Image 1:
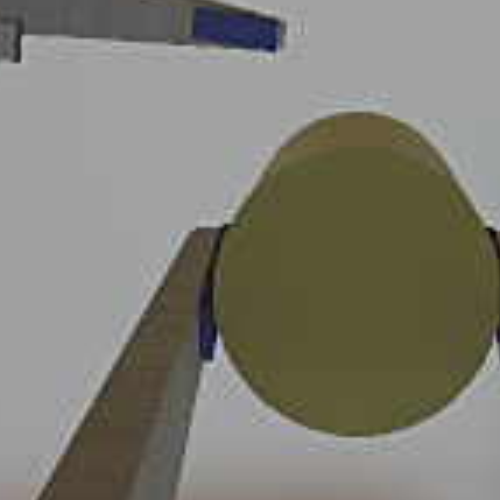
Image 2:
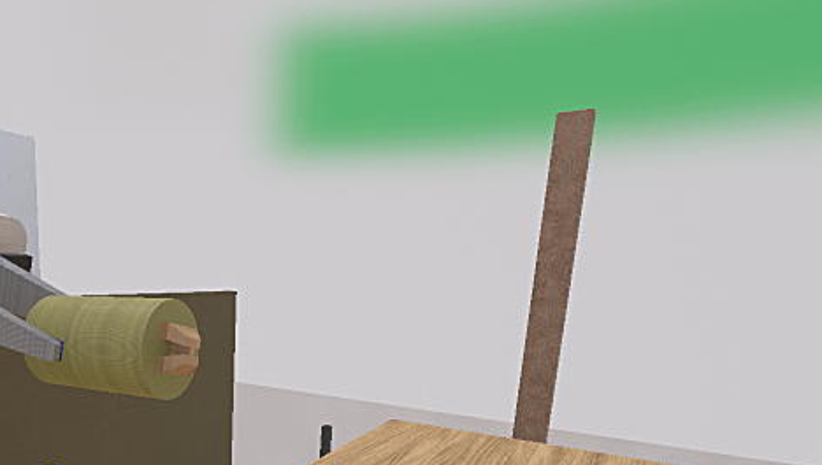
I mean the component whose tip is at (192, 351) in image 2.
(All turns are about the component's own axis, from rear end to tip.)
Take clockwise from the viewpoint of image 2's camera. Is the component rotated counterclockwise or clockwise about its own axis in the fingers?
clockwise
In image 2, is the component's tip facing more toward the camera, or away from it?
toward
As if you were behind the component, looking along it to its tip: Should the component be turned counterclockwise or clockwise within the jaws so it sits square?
clockwise
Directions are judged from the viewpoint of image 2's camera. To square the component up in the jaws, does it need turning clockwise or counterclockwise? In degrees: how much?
12 degrees counterclockwise
